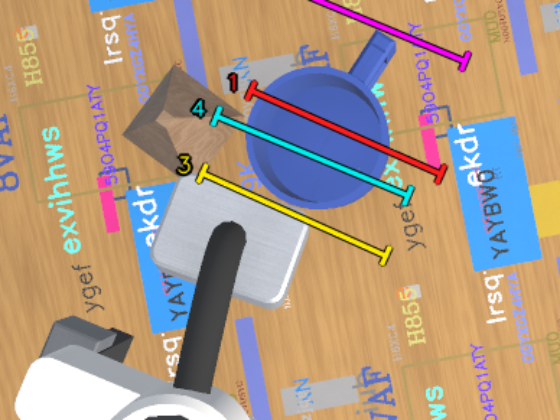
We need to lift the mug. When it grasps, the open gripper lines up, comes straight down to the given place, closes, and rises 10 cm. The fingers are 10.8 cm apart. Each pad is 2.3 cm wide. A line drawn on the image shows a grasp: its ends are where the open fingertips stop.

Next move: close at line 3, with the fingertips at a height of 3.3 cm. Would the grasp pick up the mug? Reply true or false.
false
